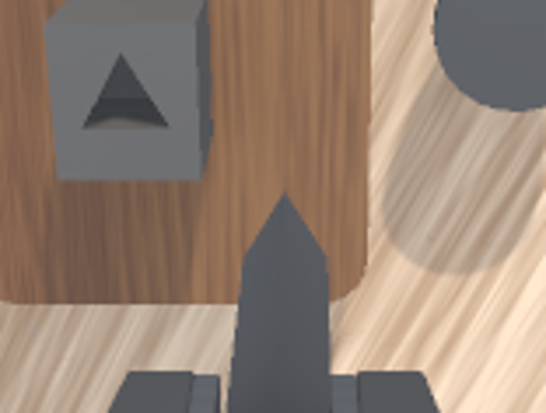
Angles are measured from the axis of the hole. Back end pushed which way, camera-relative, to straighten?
Toward the camera.
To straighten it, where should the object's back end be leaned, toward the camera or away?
It should be leaned toward the camera.
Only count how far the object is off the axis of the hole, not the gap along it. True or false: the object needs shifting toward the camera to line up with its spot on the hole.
True
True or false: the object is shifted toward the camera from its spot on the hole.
False
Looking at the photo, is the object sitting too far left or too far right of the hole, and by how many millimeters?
Too far right, 24.8 mm
